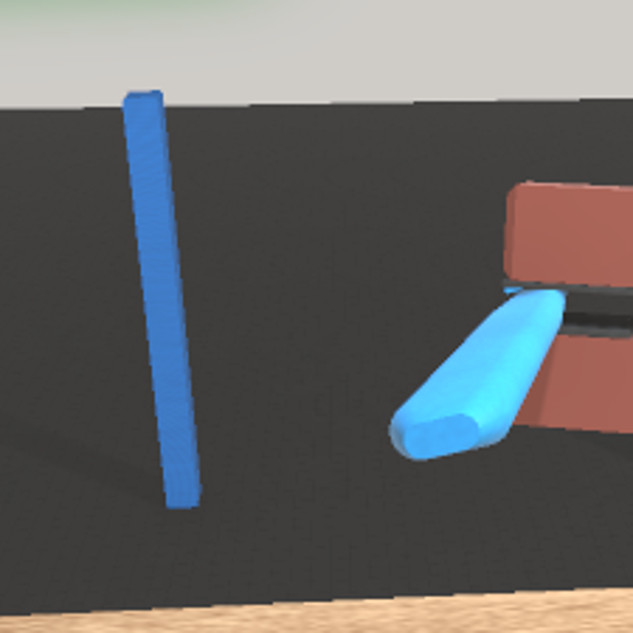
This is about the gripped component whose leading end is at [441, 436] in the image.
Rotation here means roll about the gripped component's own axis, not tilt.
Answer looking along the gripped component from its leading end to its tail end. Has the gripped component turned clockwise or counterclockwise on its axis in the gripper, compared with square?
counterclockwise
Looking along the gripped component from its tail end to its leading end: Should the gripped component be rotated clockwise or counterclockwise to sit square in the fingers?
counterclockwise
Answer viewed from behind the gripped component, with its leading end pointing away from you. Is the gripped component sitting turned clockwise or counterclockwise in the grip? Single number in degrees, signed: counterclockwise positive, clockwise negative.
-18
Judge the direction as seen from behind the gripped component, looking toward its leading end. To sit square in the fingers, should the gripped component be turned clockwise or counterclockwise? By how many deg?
counterclockwise, 18 deg
